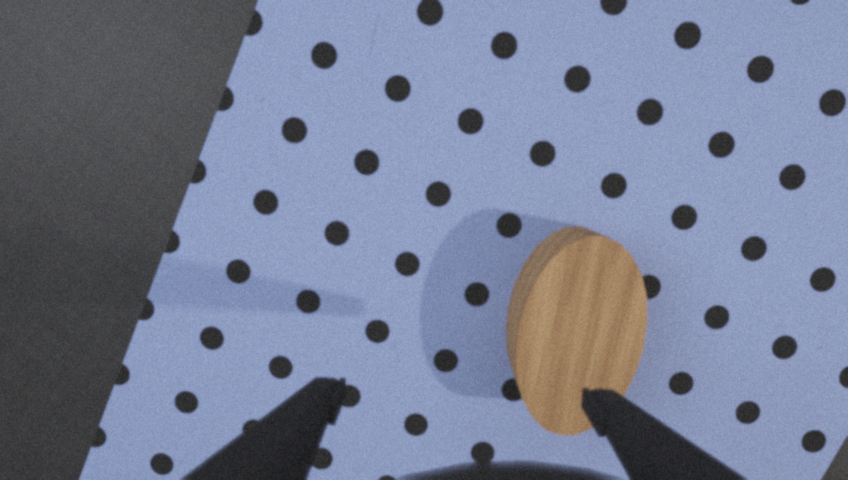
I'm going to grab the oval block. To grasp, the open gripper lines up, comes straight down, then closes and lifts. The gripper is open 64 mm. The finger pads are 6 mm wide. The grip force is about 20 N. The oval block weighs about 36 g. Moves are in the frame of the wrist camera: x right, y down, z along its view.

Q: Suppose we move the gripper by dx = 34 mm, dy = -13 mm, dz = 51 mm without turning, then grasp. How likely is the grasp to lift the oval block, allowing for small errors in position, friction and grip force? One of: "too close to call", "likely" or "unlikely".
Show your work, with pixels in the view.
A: Open fingertips: (457, 314) and (634, 321)
Their height above the table: 6 mm
Way in: clear.
The fingers overlap it by 21 mm from their tips.
Width at the pads: 40 mm
Once gripped, the pads press on it head-on.
Weight: about 36 g
Center of mass: (571, 326), 1 mm horizontally from the middle of where it's gripped
The pads can hold that.
Answer: likely
